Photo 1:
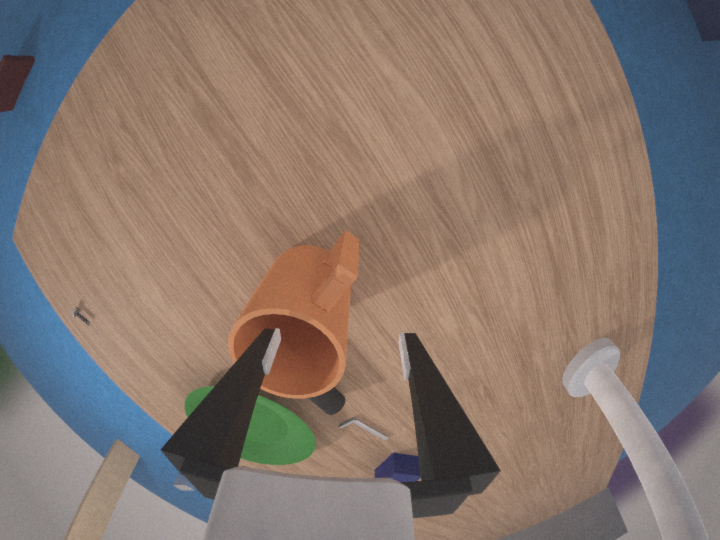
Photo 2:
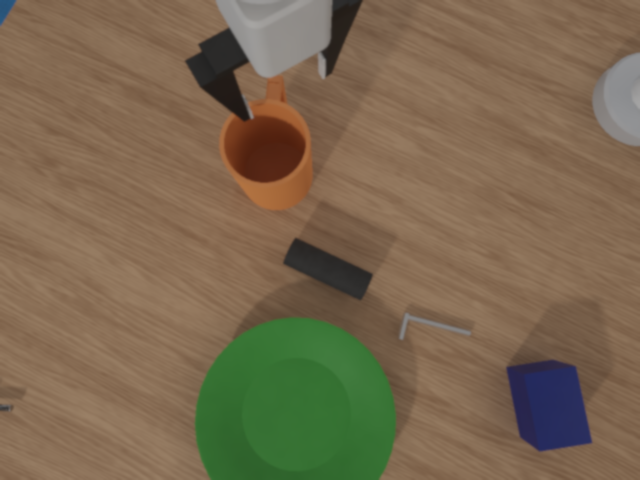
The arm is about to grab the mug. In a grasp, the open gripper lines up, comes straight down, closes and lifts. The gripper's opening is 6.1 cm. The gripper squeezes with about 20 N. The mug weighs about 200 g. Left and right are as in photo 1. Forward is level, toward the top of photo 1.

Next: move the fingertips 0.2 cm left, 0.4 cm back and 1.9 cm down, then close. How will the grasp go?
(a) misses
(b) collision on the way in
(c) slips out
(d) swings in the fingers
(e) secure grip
e

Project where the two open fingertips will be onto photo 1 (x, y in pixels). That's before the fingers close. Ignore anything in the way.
[286, 319] and [392, 322]
